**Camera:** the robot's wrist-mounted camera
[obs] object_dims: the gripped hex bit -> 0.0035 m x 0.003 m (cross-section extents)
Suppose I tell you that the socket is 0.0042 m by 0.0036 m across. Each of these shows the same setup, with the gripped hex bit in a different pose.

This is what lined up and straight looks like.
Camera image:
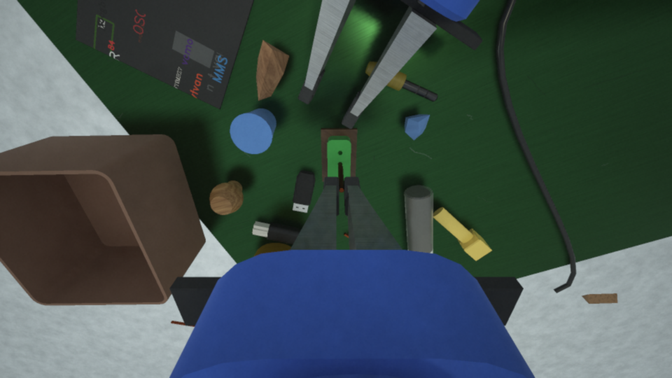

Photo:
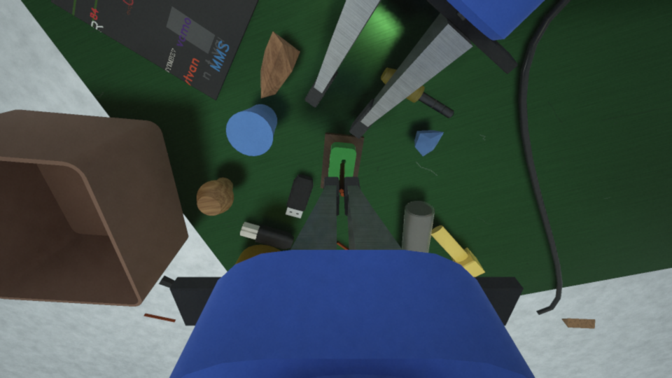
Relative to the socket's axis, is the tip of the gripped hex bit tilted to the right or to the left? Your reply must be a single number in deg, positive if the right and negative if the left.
2

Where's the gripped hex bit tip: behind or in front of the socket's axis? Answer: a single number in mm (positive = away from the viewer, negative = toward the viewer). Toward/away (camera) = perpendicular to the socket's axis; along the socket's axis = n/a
-2.8

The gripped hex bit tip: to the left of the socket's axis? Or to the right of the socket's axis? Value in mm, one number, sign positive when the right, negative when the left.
-0.8
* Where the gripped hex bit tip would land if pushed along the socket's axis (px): [342, 158]
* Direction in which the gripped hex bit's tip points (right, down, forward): [0.04, -0.54, 0.84]
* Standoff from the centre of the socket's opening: 10.2 mm

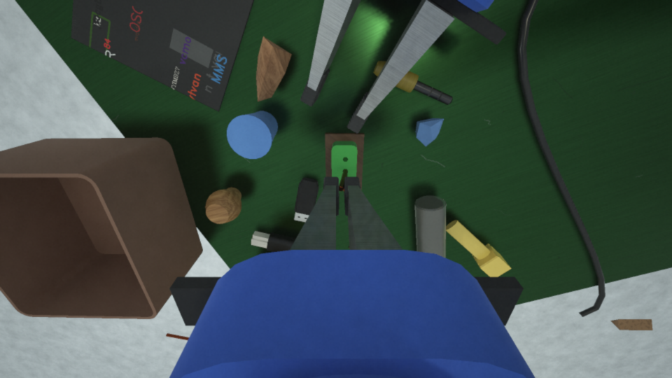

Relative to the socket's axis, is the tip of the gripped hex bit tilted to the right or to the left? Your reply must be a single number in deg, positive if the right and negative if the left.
5

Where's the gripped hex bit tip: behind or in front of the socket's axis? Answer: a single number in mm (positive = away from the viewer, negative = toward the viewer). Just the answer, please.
5.2

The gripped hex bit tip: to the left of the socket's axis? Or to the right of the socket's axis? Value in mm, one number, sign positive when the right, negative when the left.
0.3
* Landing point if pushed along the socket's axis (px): [345, 165]
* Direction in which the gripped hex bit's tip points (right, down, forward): [0.12, -0.37, 0.92]
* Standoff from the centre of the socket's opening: 10.3 mm

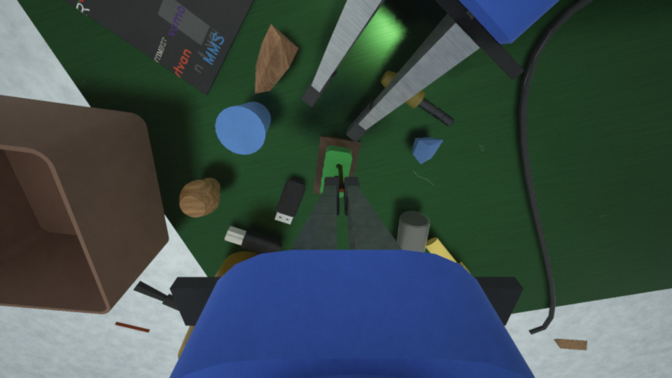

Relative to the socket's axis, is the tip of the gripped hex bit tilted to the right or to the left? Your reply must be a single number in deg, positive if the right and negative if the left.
0

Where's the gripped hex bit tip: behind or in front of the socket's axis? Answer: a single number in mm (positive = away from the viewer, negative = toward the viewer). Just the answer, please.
0.3

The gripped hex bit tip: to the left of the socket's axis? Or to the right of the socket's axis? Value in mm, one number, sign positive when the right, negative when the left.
1.3
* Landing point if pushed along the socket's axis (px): [340, 166]
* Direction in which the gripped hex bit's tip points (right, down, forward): [-0.01, -0.48, 0.88]
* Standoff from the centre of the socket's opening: 0.3 mm

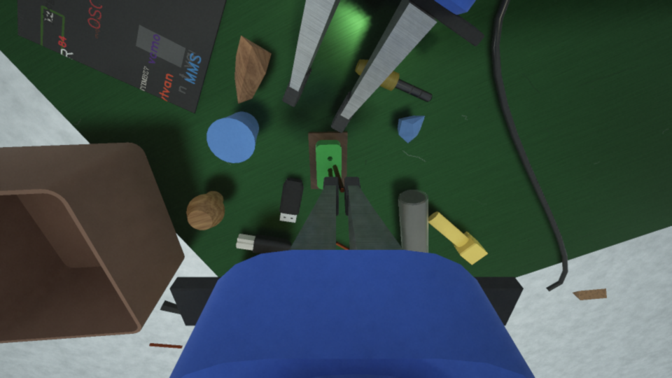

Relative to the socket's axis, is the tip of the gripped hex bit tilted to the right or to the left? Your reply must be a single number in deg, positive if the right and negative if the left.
-4

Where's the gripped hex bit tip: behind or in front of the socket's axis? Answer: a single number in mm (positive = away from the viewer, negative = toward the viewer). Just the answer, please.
2.1

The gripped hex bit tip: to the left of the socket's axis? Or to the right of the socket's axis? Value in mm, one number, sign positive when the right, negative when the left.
2.7
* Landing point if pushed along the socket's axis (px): [333, 160]
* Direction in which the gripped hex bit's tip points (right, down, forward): [-0.13, -0.48, 0.87]
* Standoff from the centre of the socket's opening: 10.8 mm
